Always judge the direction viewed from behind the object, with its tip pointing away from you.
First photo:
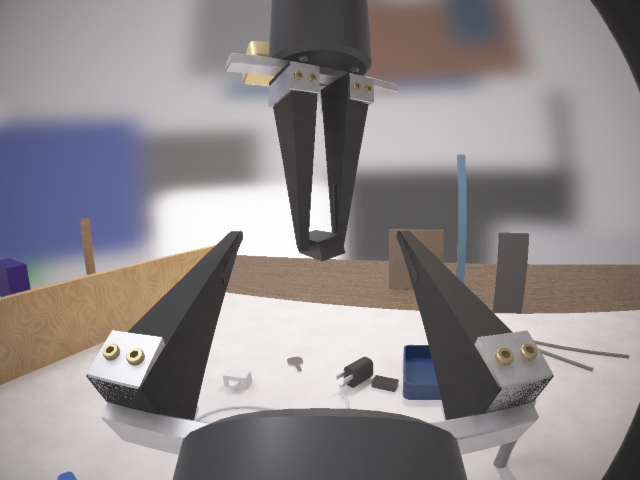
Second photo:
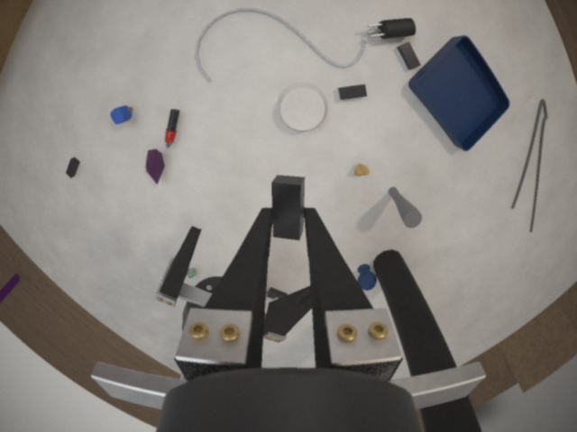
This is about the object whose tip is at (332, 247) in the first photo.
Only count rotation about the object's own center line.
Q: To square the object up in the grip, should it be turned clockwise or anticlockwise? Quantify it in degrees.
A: 13° anticlockwise

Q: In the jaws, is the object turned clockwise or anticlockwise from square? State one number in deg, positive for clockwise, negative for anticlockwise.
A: +13
